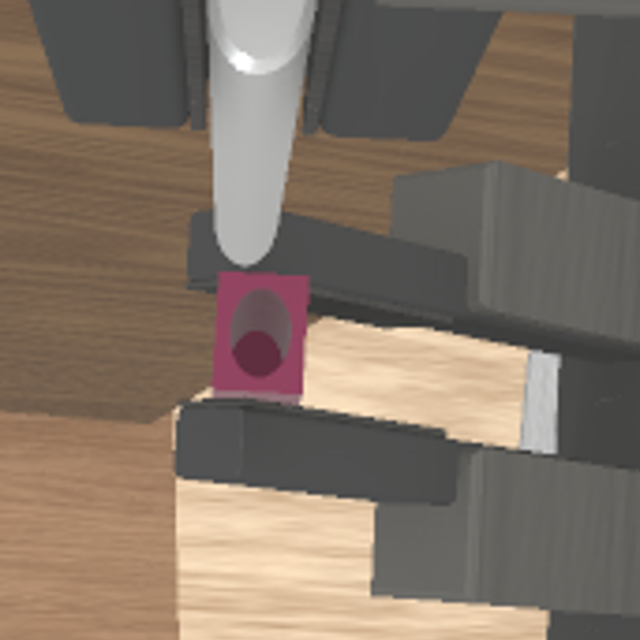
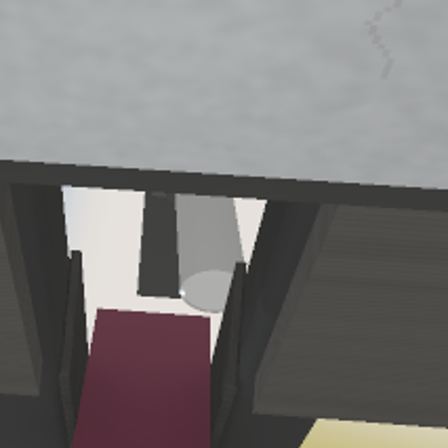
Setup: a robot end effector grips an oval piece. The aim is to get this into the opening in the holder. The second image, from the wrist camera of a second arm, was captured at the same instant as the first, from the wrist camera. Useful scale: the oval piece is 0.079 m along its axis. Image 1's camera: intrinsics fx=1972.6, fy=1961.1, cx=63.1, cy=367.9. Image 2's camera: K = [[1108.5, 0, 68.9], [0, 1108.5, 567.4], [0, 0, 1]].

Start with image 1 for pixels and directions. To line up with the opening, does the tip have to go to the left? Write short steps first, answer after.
Tip at (246, 219), opening at (260, 332)
Gap along the axis ≈ 21.4 mm
Pushed straight in, it lands at (244, 258)
Its miss has a component of 15.5 px to the left
Scale that way ≈ 9.84 px/mm
Offset = 15.5 / 9.84 = 1.6 mm
=> no
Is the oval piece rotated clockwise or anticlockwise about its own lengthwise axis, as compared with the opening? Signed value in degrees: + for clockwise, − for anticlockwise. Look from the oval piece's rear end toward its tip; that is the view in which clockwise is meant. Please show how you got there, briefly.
Across its tip, its midline runs from (222, 217) to (271, 220)
Matched to the opening, that would run from (222, 217) to (271, 220)
So it's rolled about 0°
=> 0
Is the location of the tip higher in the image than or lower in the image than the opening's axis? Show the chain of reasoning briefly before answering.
Tip at (246, 219), opening at (260, 332)
Gap along the axis ≈ 21.4 mm
Pushed straight in, it lands at (244, 258)
Its miss has a component of 74.1 px toward the top of the picture
Scale that way ≈ 9.63 px/mm
Offset = 74.1 / 9.63 = 7.7 mm
=> higher
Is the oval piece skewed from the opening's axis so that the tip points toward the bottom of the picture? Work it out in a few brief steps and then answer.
Tip at (246, 219)
50 mm back along its center line: (254, 104)
If it were straight, that would be at (254, 75)
The difference has a component of 28.5 px toward the bottom of the picture
At about 14.61 px/mm, that's 28.5 / 14.61 = 2.0 mm
Its rear end leans asin(2.0 / 50) = 2° that way, so its tip points toward the top of the picture
=> no
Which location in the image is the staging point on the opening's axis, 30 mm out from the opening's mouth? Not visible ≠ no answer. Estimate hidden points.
(266, 286)
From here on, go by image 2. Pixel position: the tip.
(214, 294)
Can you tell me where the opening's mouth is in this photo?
(150, 350)
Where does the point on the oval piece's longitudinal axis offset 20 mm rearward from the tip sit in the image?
(208, 234)
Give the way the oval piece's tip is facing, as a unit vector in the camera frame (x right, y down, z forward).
[-0.06, 0.61, -0.79]
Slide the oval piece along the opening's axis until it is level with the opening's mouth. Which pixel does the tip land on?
(215, 373)
